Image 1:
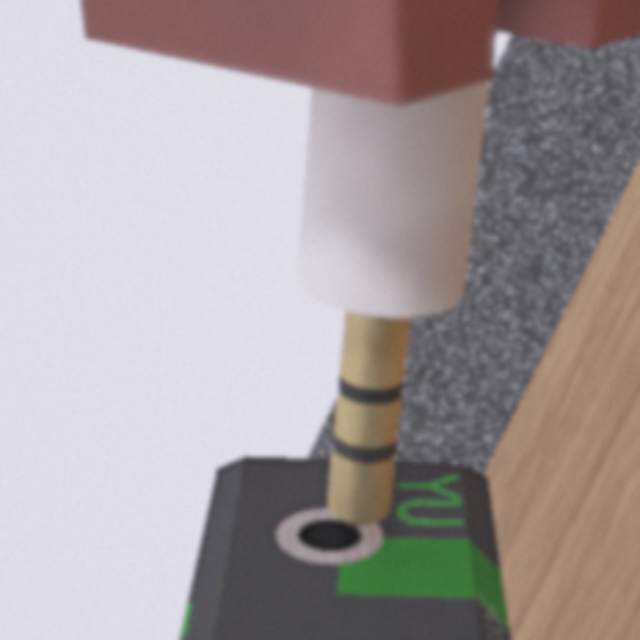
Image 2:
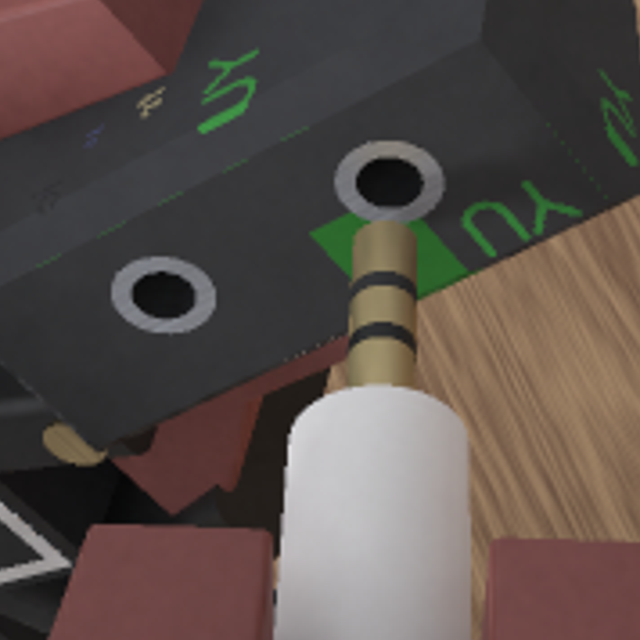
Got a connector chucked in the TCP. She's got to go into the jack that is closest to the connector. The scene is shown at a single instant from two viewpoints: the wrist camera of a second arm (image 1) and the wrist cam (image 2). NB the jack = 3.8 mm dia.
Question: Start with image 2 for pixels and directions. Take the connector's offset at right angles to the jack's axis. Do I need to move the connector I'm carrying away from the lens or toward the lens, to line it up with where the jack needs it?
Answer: I need to move it toward the lens.

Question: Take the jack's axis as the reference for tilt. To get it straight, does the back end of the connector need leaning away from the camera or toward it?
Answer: Toward the camera

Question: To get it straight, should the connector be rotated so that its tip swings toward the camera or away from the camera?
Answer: Away from the camera

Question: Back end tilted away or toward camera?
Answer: away
